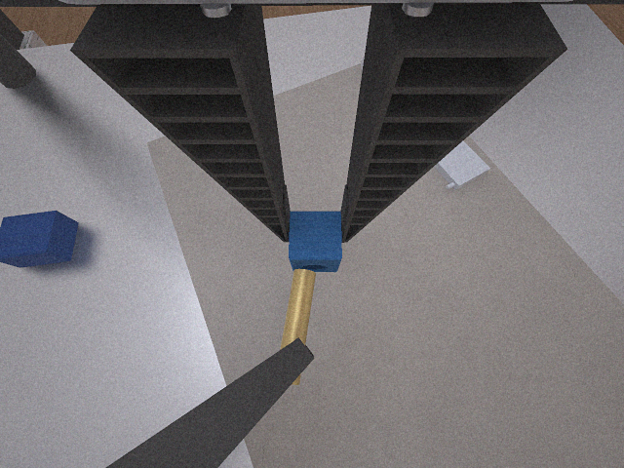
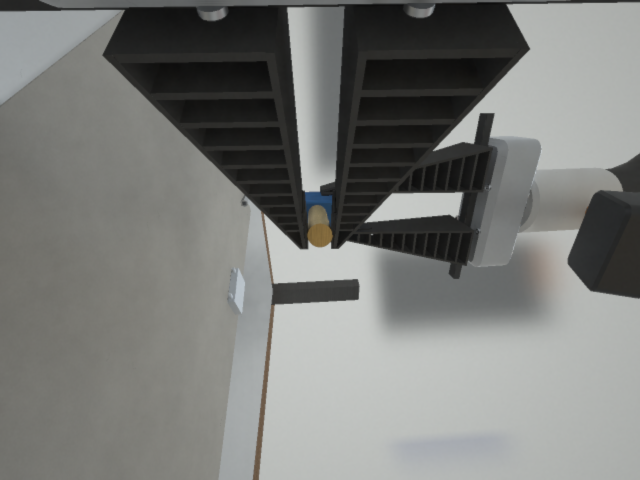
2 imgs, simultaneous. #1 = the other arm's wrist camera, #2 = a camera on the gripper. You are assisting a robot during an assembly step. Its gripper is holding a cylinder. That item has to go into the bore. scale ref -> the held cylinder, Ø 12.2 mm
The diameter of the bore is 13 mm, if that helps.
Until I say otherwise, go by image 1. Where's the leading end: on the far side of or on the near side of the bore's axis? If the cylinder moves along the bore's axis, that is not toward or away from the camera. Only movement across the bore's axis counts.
near side

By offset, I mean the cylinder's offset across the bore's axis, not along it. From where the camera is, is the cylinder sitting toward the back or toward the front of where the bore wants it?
front

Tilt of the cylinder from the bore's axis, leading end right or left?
right

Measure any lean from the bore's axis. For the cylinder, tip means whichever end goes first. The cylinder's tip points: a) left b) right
b
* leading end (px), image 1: (305, 272)
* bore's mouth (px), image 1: (314, 268)
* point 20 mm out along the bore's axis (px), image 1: (314, 305)
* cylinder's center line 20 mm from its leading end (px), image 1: (299, 309)
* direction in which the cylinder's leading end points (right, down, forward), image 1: [0.15, -0.92, 0.37]
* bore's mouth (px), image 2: (315, 220)
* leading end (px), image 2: (317, 214)
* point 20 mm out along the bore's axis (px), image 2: (315, 231)
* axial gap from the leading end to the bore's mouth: 0.2 cm
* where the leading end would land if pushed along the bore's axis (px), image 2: (317, 212)
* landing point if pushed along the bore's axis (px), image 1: (305, 267)

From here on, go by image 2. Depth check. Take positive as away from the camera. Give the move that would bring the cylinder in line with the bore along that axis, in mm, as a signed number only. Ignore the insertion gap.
+5

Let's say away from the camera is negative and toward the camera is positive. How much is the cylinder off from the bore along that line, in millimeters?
+5 mm

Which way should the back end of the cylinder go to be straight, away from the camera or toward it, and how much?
Away from the camera, 8 degrees.
